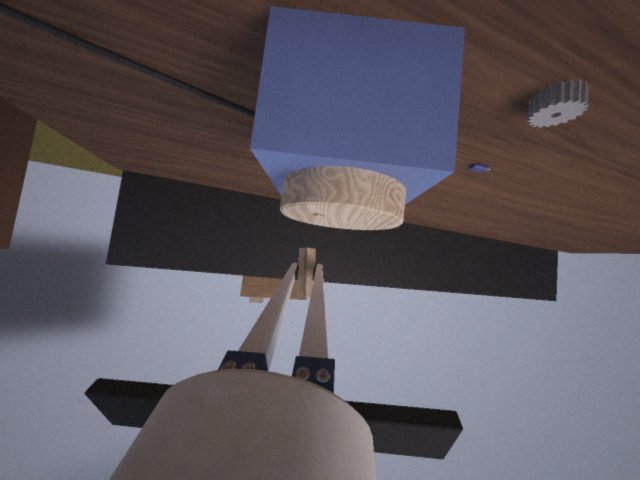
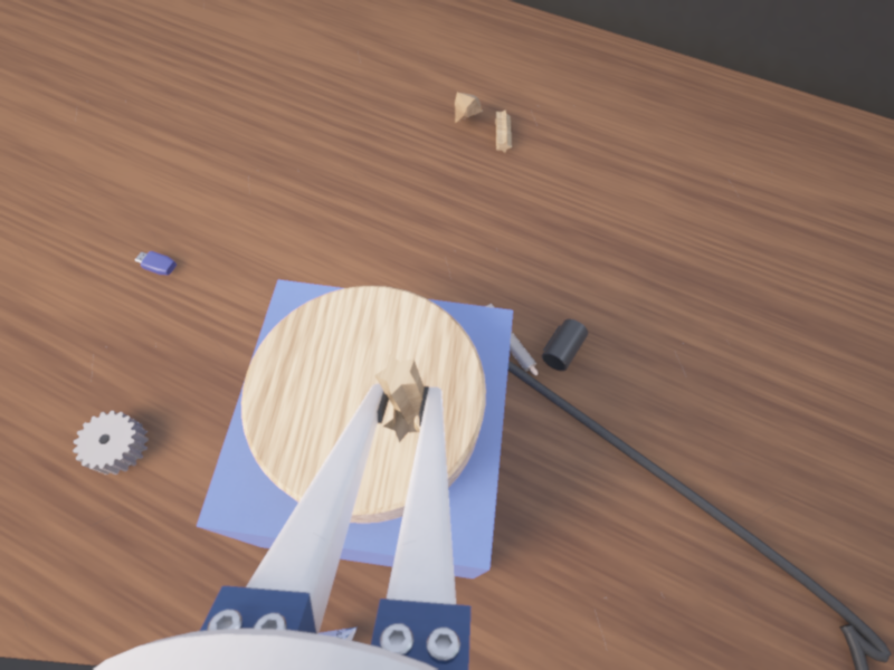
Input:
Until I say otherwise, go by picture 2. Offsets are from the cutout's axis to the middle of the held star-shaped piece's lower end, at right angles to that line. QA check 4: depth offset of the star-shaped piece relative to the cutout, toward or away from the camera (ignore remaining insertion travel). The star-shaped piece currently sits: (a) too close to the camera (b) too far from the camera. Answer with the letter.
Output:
a

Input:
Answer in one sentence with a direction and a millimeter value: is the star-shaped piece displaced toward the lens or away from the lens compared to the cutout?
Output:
It is displaced 3.3 mm toward the lens.

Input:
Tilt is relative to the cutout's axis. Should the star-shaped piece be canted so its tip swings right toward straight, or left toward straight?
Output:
Left

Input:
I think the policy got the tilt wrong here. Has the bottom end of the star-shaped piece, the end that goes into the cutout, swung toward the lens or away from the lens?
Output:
away

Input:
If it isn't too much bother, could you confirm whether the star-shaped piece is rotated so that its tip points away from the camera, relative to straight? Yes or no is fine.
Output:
Yes

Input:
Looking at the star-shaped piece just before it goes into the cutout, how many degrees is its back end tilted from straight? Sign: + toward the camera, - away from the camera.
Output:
+3°

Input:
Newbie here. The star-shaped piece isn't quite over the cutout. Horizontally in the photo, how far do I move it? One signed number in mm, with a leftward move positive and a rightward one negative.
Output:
+4.3 mm

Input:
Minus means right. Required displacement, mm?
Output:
4.3 mm

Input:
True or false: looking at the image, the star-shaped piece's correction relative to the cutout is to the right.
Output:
False

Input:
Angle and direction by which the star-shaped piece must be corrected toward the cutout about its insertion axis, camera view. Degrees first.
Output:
5° counterclockwise

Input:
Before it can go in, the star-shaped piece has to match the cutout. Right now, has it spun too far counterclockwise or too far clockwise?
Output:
clockwise
